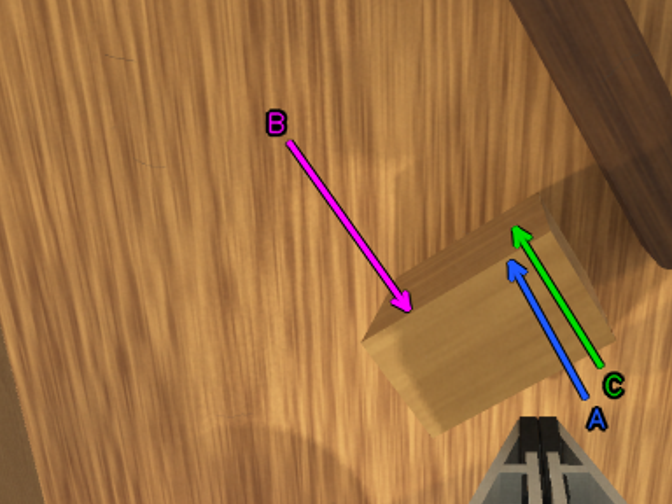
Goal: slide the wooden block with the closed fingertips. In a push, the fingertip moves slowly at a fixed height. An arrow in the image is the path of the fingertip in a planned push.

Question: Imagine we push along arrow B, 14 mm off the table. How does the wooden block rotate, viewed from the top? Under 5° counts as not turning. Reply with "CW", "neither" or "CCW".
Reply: CCW
